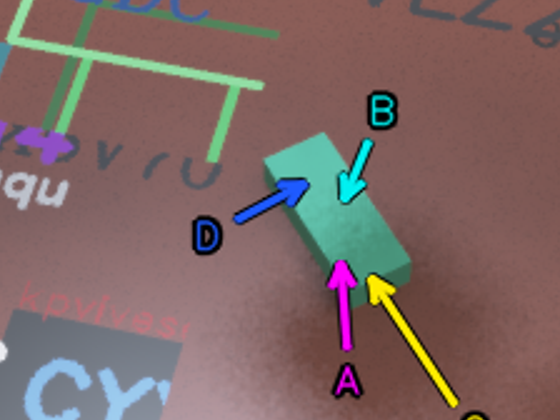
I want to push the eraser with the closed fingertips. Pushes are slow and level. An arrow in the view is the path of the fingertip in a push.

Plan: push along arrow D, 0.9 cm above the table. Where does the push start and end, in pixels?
From (238, 219) to (303, 184)

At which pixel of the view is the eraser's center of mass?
(335, 219)

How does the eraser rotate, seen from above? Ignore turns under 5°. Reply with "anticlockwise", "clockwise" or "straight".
clockwise
